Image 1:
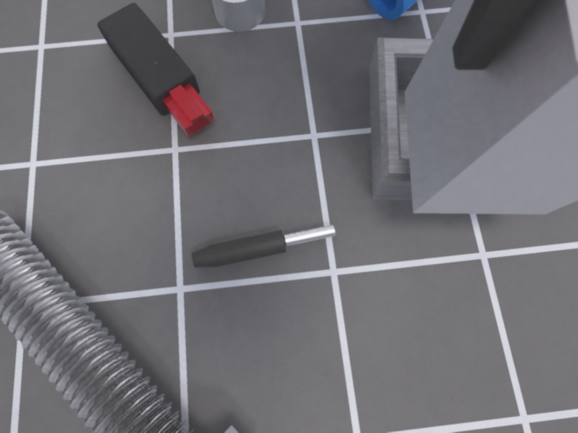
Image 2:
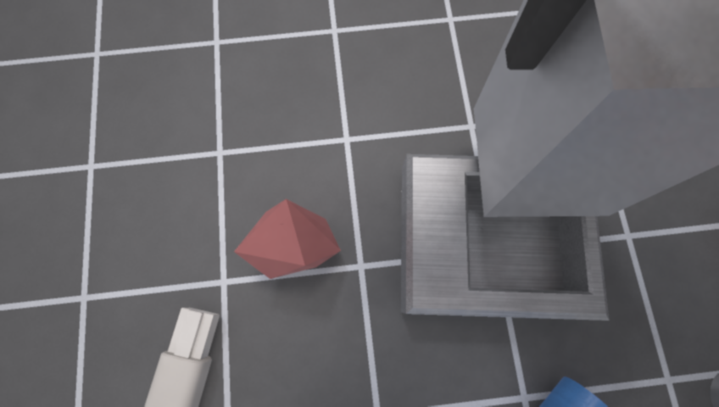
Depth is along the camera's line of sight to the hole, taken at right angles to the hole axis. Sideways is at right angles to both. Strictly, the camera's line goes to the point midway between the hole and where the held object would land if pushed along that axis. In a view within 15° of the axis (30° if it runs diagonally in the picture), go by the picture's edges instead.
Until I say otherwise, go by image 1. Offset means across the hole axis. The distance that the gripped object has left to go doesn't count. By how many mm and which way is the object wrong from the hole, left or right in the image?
12.4 mm right
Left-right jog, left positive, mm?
12.4 mm
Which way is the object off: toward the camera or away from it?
Toward the camera, 18.3 mm.
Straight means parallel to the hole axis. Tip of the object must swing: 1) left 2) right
2
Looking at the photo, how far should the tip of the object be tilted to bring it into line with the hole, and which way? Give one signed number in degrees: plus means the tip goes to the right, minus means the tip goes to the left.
4°
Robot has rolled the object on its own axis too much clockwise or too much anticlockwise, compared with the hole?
anticlockwise
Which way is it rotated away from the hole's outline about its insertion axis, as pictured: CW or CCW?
CCW
